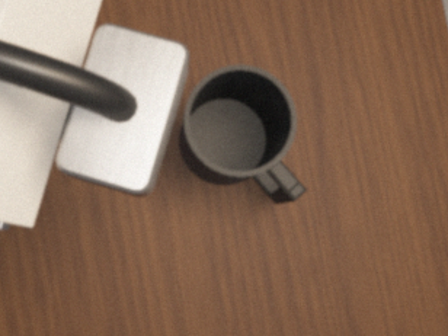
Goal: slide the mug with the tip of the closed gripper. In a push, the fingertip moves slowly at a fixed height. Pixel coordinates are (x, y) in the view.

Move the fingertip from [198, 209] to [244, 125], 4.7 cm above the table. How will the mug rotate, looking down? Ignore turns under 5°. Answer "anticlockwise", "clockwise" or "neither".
neither
